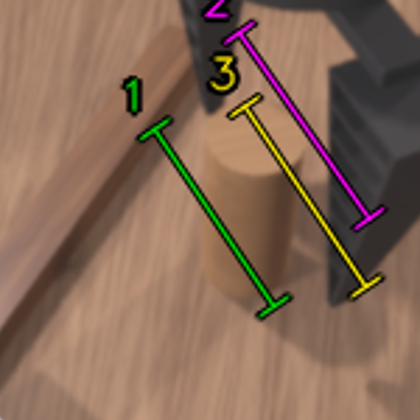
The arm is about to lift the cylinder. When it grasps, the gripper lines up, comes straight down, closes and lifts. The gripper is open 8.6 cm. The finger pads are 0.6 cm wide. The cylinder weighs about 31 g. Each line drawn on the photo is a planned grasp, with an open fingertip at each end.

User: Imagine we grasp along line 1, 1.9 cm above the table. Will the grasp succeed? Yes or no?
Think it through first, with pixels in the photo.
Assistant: Open fingertips: (154, 129) and (274, 306)
Way in: clear.
The fingers overlap it by 4.8 cm from their tips.
Width at the pads: 3.0 cm
Once gripped, the pads press on it about 5° from head-on.
Weight: about 31 g
Center of mass: (250, 202), 0.8 cm horizontally from the middle of where it's gripped
The pads can hold that.
Answer: Yes
